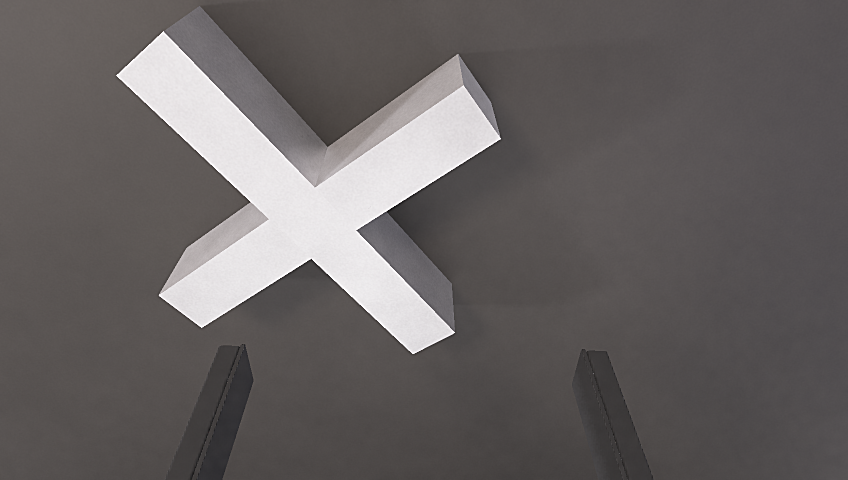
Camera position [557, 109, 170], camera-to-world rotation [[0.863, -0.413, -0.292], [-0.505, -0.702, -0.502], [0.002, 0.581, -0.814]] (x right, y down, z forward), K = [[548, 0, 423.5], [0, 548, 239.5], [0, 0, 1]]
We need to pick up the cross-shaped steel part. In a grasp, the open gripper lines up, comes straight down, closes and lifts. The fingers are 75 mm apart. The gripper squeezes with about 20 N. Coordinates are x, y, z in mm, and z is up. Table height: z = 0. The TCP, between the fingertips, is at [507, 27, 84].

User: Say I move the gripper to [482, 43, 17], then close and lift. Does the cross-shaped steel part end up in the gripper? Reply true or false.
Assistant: true

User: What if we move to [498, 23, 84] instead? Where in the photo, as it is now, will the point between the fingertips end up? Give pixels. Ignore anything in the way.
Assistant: [390, 385]

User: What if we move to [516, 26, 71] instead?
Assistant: [449, 314]
